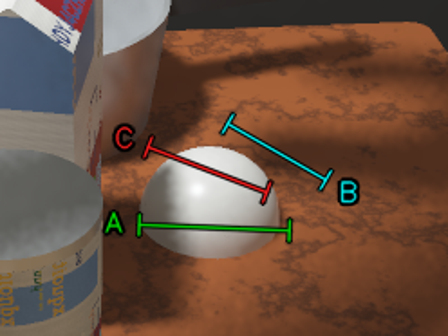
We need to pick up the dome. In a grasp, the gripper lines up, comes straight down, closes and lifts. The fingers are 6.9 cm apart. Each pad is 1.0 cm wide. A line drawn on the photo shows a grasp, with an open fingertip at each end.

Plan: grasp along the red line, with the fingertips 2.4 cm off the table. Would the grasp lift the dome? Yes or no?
No
